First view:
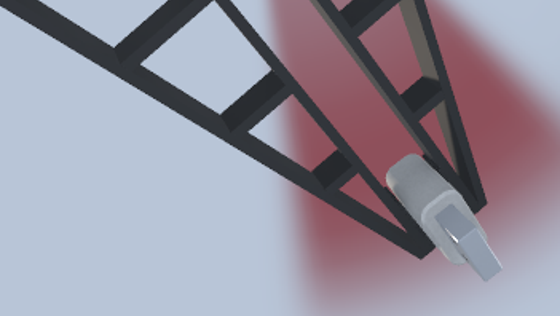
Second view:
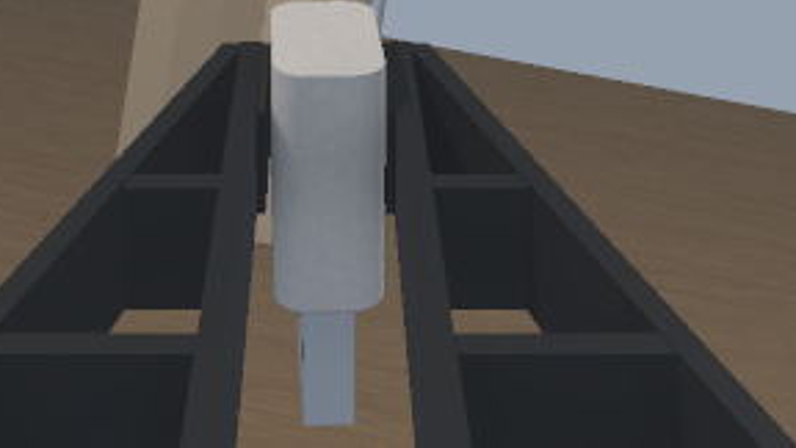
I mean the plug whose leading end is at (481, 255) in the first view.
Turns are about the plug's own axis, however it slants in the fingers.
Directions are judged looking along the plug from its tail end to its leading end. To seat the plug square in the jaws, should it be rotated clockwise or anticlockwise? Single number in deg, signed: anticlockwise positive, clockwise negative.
-3

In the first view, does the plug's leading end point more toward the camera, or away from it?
toward

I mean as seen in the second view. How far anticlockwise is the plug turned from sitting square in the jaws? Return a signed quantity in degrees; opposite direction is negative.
3
